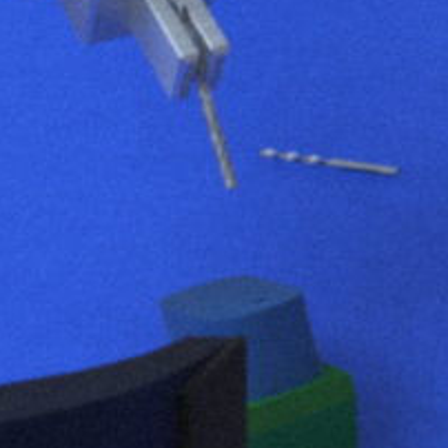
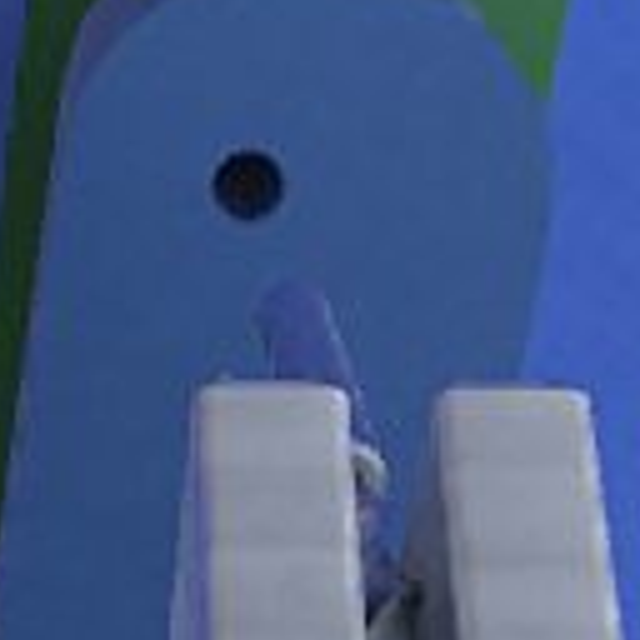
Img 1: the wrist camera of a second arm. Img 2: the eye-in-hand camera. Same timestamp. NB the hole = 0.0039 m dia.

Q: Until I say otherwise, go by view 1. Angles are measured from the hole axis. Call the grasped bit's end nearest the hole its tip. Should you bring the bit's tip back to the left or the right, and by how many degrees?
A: The left, 2°
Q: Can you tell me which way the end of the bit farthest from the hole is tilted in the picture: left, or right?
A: Left
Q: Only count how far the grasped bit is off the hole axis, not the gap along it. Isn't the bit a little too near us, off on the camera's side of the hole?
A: Yes
